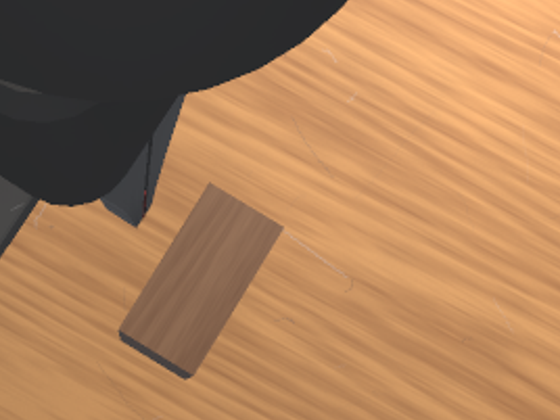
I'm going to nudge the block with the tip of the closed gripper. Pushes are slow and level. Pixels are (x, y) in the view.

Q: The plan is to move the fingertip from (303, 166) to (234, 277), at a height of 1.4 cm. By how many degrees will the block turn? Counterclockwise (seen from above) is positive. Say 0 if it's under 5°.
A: -8
